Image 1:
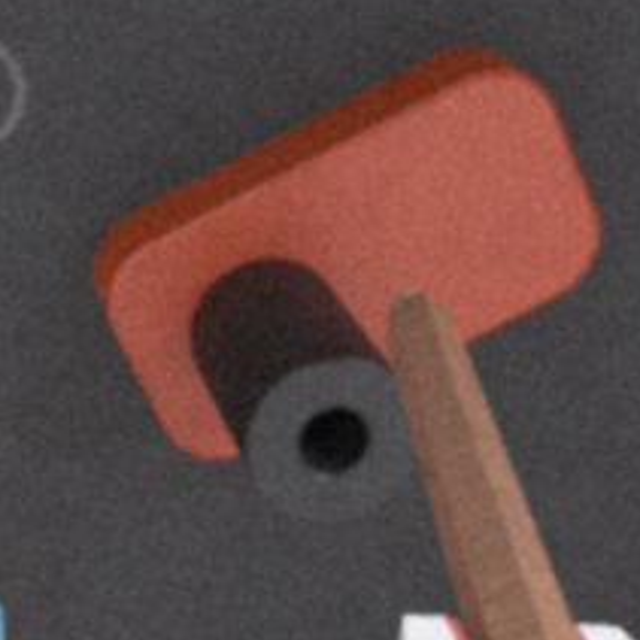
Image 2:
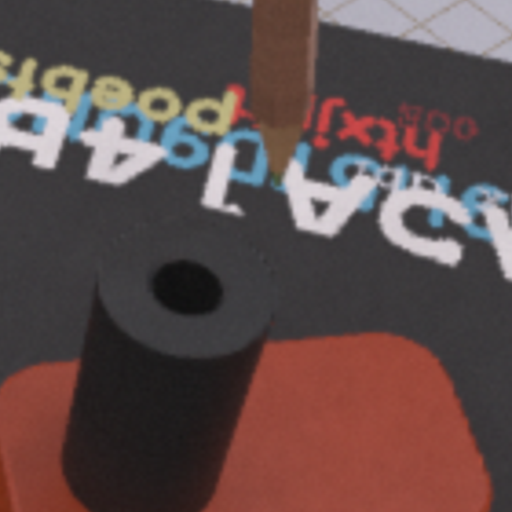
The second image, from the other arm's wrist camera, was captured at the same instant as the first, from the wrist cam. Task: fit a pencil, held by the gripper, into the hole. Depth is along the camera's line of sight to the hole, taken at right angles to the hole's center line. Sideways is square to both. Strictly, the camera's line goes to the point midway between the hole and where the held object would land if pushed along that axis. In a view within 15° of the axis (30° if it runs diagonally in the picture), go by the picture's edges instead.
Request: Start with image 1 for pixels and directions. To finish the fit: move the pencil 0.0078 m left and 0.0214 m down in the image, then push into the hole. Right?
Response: Not yet. Swing the pencil's rear end 10 deg right, pivoting on its leading end. Then make that move, and slide it straight in.
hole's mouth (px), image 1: (335, 443)
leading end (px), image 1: (405, 289)
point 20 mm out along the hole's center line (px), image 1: (374, 505)
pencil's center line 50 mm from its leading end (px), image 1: (451, 425)
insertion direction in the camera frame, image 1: [-0.11, -0.42, 0.90]
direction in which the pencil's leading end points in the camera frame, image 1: [0.07, -0.40, 0.91]
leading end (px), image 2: (277, 185)
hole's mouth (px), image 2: (187, 284)
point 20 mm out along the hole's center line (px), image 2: (214, 186)
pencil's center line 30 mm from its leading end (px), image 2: (285, 20)
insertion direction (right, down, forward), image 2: [0.01, 0.61, 0.79]
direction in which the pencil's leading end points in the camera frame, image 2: [0.17, 0.66, 0.73]
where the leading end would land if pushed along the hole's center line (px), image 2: (277, 186)
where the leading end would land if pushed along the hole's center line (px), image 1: (405, 288)
